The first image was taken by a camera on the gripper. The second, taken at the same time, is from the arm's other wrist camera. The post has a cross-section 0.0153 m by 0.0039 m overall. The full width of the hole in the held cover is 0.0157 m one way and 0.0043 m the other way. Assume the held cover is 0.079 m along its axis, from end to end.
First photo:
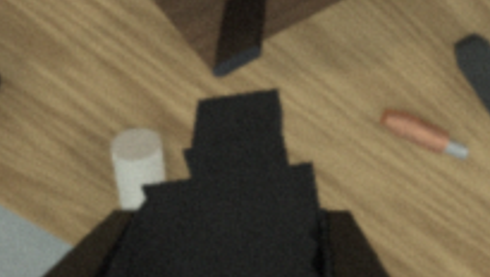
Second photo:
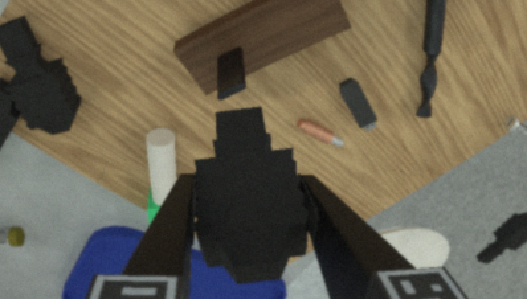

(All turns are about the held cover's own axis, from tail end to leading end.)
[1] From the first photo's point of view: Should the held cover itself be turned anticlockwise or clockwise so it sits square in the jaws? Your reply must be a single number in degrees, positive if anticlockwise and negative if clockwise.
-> -9
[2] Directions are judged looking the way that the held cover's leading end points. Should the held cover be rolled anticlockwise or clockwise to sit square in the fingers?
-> Clockwise
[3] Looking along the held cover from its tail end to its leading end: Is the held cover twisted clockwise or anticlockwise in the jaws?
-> Anticlockwise
